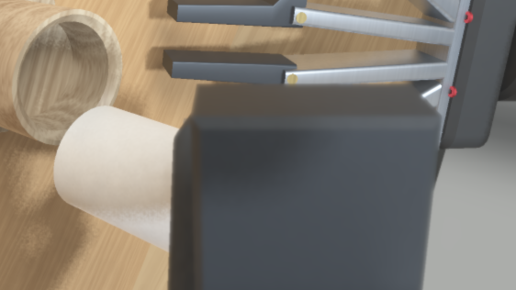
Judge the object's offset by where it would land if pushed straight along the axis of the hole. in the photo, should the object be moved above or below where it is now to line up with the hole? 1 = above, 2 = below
1
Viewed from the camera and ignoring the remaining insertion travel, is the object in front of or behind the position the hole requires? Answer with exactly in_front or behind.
behind
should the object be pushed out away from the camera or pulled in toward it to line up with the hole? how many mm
pulled in toward the camera, 9 mm
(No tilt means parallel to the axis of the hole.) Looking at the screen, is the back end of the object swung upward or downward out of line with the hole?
downward
